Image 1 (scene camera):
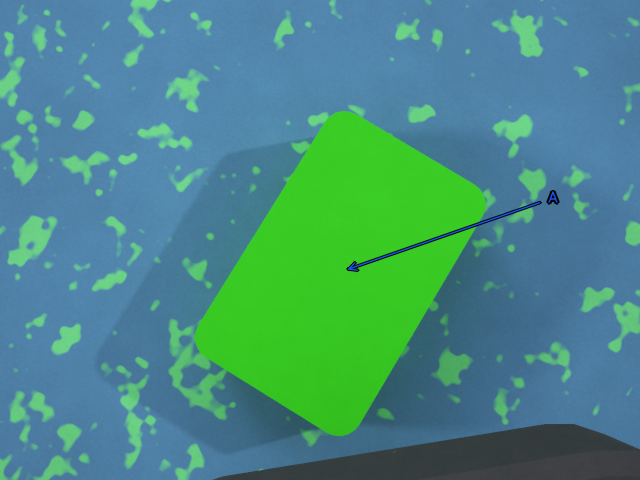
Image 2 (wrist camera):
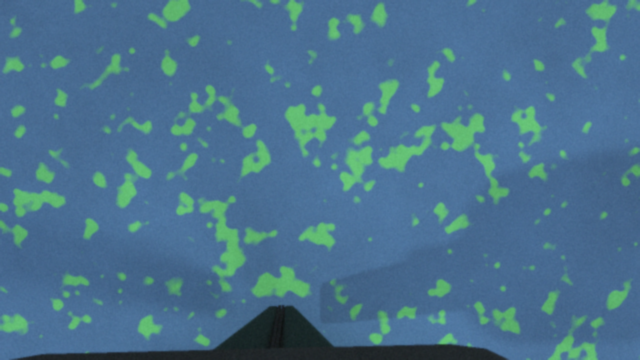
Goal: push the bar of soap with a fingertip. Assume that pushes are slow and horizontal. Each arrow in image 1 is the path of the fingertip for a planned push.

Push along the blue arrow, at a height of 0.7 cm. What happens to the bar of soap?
It slides, and turns counterclockwise by about 10° (seen from above).
